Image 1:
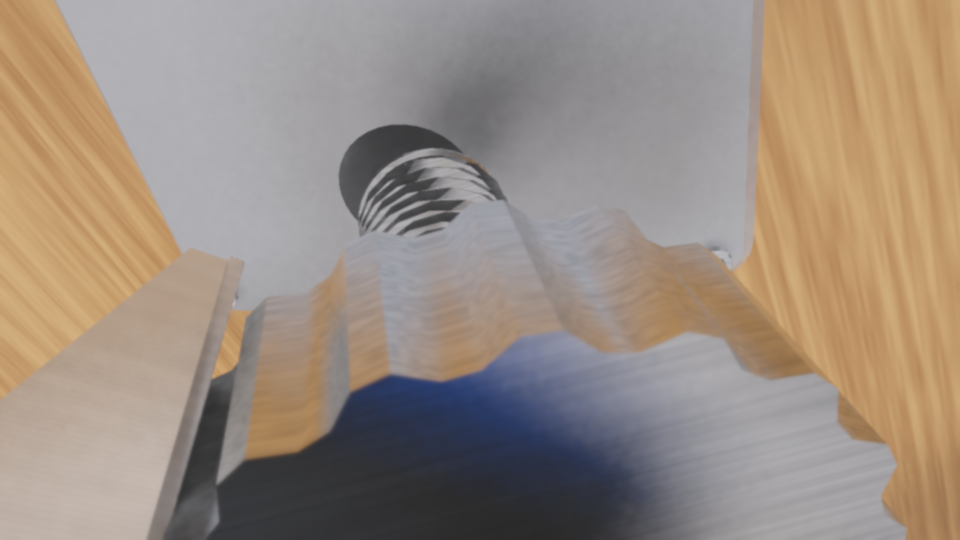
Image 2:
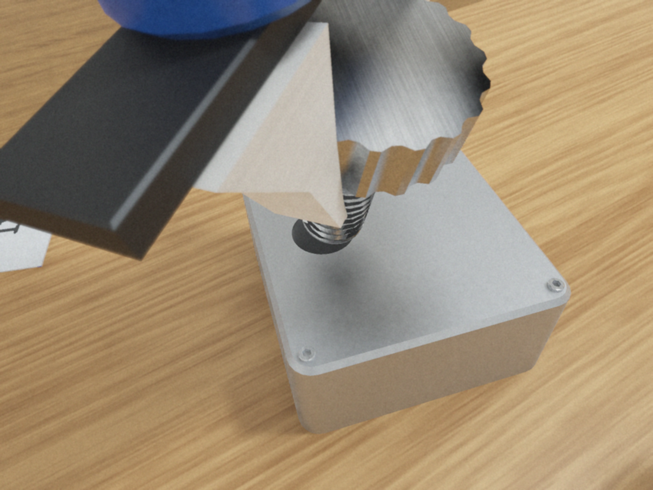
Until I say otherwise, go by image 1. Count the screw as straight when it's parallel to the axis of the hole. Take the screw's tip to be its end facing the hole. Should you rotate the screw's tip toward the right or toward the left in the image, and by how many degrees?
Toward the right, 13°
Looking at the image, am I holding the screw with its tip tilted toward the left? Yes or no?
Yes
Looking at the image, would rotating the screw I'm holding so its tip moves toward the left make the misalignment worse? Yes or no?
Yes
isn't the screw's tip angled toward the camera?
no
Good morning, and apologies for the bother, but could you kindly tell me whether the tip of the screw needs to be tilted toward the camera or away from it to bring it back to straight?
Toward
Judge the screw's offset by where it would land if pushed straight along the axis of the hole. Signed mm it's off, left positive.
-4.2 mm
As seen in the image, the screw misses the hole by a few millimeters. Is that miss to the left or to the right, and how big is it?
To the right, 4.2 mm
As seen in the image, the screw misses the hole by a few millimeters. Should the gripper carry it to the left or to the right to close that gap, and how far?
To the left, 4.2 mm
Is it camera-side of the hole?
Yes.
